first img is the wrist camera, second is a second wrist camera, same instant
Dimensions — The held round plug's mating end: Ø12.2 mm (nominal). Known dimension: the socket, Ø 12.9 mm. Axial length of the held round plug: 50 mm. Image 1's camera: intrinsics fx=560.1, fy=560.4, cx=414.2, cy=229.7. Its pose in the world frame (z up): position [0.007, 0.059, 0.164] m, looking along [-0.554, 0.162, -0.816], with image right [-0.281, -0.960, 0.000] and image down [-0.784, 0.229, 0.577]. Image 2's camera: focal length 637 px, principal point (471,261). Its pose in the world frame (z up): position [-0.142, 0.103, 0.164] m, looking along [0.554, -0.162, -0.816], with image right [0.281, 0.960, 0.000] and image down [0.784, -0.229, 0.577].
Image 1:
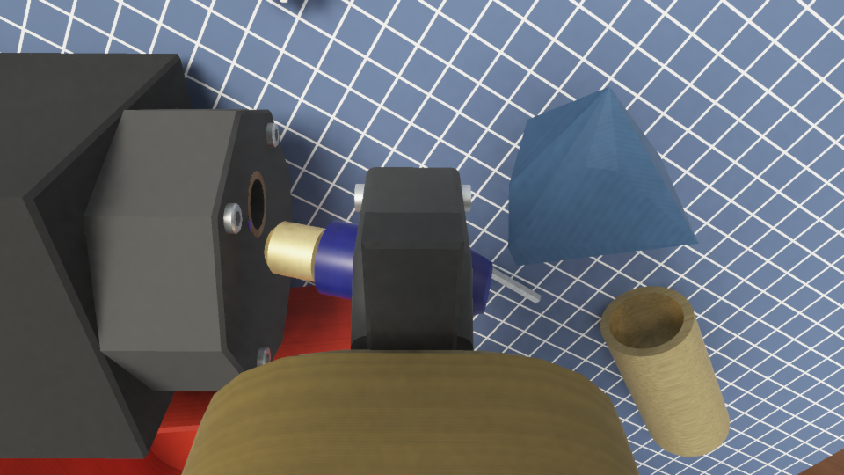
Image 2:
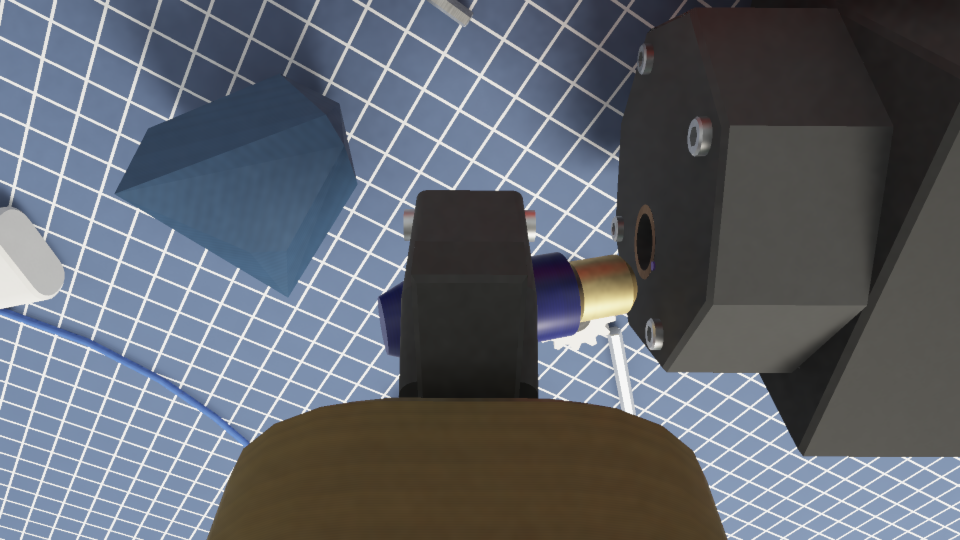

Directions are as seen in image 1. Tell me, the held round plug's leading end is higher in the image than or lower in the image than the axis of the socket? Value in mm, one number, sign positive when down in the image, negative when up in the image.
10.1
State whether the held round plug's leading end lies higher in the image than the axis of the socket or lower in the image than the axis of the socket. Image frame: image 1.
lower
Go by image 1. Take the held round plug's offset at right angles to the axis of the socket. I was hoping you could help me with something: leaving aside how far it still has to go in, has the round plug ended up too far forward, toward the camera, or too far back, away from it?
forward
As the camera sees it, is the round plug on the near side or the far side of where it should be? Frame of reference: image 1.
the near side
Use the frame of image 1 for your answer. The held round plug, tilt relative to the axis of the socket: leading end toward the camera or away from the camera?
away
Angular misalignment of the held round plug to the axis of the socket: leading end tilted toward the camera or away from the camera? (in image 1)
away
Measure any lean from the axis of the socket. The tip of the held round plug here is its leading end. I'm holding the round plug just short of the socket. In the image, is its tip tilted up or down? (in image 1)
Up
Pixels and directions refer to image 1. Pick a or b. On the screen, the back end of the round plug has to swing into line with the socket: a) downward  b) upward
b
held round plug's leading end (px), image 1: (273,246)
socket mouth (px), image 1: (257,204)
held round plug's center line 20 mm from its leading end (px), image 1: (355,262)
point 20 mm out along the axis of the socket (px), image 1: (336,204)
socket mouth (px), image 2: (644,242)
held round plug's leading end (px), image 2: (626,282)
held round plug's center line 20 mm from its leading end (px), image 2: (534,298)
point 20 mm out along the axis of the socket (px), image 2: (555,241)
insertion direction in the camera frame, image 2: [1.00, 0.01, 0.00]
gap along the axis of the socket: 7.4 mm
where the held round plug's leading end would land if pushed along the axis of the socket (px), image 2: (662,282)
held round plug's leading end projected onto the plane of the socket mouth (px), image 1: (241,246)
